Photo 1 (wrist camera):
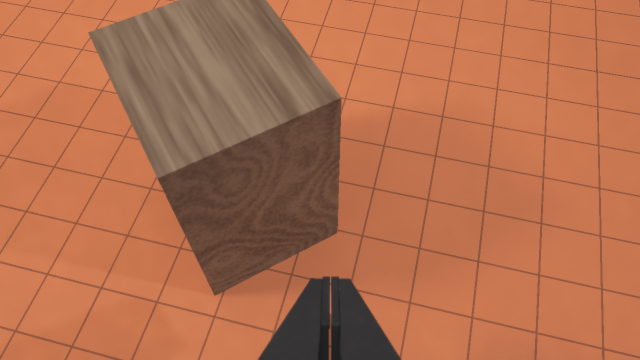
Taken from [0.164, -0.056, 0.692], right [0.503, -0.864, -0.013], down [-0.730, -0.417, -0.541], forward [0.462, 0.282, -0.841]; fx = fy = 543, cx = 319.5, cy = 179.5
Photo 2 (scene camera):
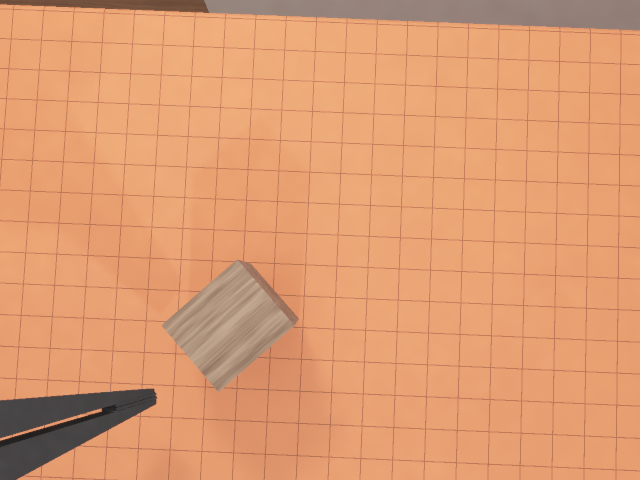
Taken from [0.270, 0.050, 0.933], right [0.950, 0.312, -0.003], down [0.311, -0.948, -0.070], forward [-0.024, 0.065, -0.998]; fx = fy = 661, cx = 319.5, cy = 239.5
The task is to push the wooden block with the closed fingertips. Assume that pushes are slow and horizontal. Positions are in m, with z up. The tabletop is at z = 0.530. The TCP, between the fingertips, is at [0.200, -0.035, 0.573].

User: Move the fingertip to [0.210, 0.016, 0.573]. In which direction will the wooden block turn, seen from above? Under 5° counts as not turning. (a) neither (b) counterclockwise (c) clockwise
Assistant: c
